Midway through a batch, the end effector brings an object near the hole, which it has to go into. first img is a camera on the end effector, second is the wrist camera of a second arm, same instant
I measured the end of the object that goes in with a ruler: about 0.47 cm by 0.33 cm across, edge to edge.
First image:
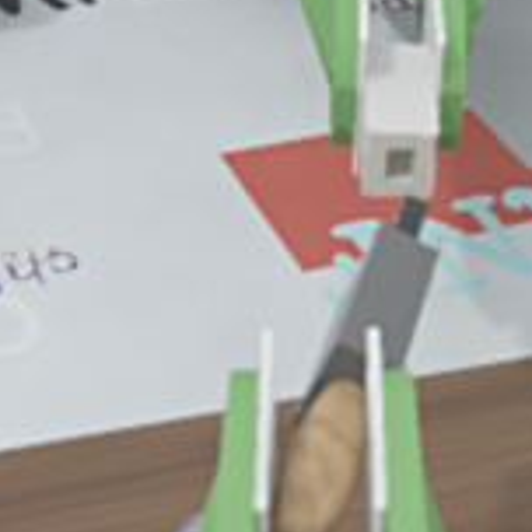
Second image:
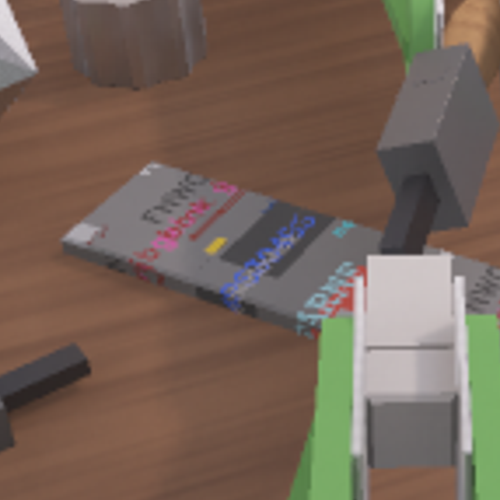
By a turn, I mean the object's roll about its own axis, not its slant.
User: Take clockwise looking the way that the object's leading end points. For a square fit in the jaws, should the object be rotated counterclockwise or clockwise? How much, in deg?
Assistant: 22° counterclockwise

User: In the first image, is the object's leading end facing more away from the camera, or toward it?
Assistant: Away

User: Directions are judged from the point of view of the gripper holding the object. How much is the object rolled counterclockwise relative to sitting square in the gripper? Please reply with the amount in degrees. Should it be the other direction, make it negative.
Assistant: -22
